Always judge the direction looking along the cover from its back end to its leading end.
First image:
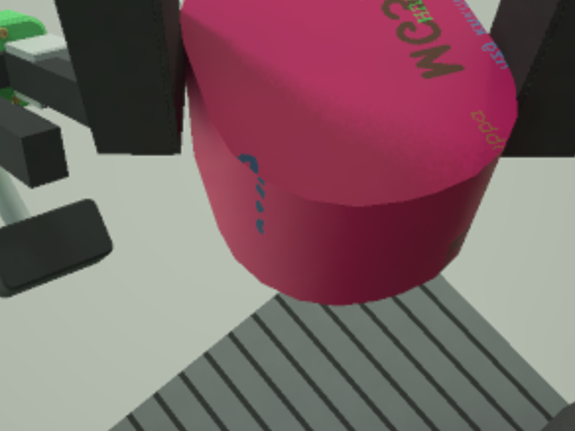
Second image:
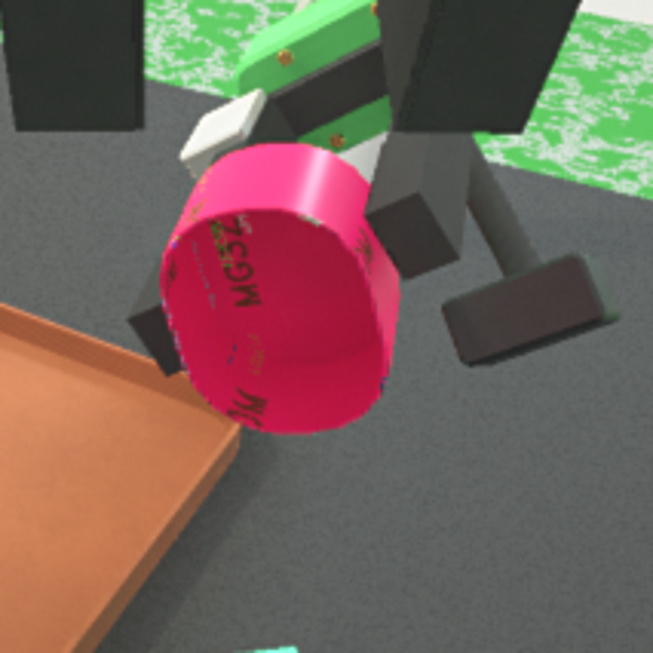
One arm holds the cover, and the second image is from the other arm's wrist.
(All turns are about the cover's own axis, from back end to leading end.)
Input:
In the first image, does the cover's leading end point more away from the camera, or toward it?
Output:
away
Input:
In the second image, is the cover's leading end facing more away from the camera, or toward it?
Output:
toward
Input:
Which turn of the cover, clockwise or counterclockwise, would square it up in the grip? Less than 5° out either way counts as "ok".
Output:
clockwise
